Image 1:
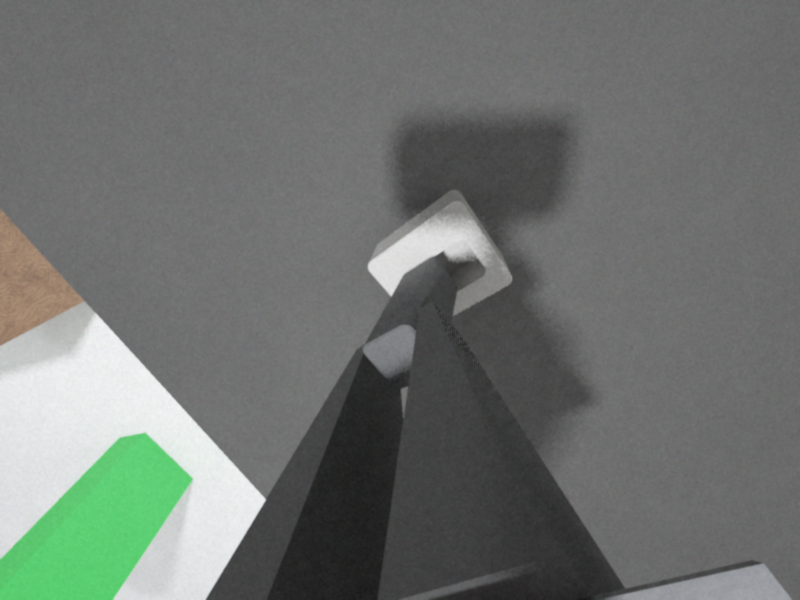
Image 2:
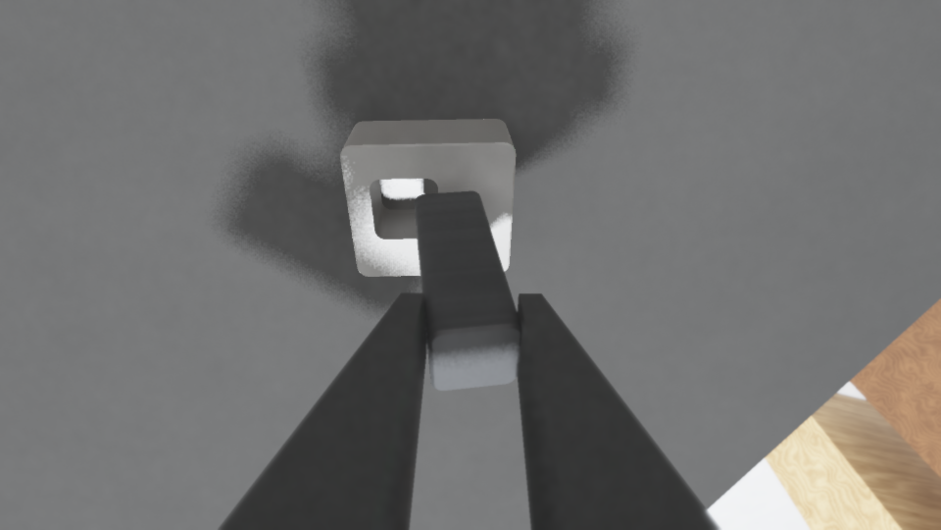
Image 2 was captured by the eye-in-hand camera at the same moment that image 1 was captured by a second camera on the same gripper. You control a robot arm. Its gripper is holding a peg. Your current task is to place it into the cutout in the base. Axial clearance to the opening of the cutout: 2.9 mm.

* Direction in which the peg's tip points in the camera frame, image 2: [-0.13, -0.62, 0.77]
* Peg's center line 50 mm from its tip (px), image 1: (404, 352)
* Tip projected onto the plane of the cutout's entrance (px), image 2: (447, 215)
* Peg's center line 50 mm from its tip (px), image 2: (473, 346)

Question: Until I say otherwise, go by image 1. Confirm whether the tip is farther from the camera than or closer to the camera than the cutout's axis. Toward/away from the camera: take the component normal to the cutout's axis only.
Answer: Farther

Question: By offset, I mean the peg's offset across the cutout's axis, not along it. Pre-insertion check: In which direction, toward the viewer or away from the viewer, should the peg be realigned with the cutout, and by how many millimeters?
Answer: Toward the viewer, 5.2 mm

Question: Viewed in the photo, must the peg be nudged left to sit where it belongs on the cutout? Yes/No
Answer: No

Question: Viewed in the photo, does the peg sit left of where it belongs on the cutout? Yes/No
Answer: Yes
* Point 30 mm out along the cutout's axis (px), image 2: (397, 265)
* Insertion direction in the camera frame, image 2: [-0.03, -0.55, 0.84]
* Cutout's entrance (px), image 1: (456, 268)

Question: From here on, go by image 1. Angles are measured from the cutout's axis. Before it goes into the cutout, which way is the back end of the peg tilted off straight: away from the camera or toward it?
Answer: The back end is tilted 1.6° toward the camera.

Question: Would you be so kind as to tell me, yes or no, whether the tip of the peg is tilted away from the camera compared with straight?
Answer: Yes
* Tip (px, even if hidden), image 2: (447, 219)

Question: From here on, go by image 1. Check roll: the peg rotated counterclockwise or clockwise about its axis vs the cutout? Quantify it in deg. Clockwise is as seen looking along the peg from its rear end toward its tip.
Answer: 0.0 degrees

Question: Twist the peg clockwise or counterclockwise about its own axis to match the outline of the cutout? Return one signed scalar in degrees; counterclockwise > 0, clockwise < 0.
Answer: 0.0
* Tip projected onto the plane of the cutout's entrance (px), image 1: (429, 280)
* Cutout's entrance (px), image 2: (405, 210)
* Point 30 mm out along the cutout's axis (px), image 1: (460, 303)
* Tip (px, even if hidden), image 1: (429, 283)

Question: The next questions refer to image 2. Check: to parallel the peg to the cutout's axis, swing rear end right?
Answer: No

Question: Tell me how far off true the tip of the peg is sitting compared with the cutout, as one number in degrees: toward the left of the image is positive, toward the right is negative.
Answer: 6.3°

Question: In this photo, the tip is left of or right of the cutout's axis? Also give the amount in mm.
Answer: Right, 12.8 mm
